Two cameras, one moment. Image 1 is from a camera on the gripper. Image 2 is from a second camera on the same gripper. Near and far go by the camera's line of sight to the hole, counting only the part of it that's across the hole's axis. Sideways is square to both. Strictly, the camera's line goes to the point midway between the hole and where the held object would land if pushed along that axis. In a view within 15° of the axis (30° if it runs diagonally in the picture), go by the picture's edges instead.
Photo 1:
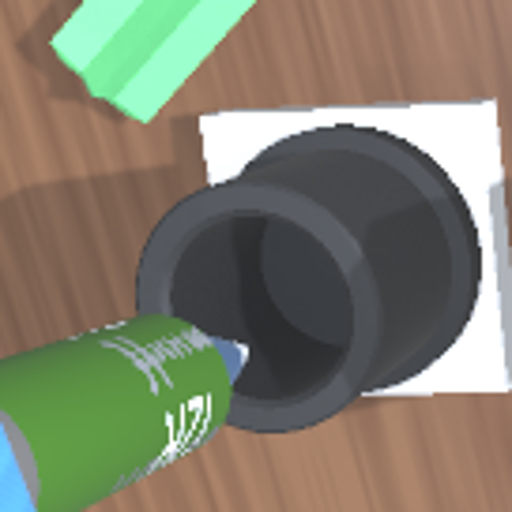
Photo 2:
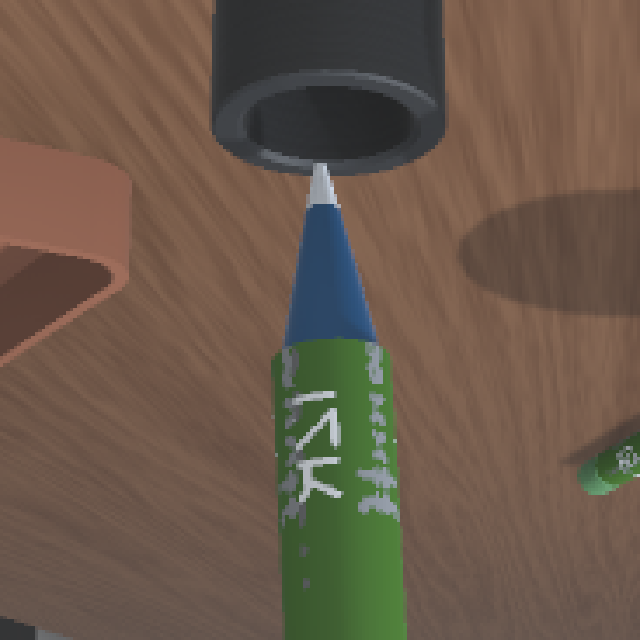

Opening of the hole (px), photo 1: [257, 310]
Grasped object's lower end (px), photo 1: [242, 351]
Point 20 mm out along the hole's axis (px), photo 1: [181, 351]
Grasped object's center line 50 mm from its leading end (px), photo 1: [37, 437]
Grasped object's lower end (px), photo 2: [320, 164]
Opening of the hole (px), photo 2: [328, 129]
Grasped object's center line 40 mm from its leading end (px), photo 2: [339, 518]
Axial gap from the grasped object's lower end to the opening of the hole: 2.6 mm
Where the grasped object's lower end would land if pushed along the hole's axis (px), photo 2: [320, 143]
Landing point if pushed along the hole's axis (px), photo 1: [251, 345]
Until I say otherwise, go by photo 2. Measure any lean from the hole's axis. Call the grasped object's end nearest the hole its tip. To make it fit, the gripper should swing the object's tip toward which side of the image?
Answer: Right
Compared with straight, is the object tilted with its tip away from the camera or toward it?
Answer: It's tilted with its tip away from the camera.
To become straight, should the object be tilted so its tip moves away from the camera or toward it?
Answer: It should be tilted so its tip moves toward the camera.
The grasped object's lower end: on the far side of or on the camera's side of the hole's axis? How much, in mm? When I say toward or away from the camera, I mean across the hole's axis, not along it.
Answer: Far side, 3.2 mm
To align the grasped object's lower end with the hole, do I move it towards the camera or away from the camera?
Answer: Towards
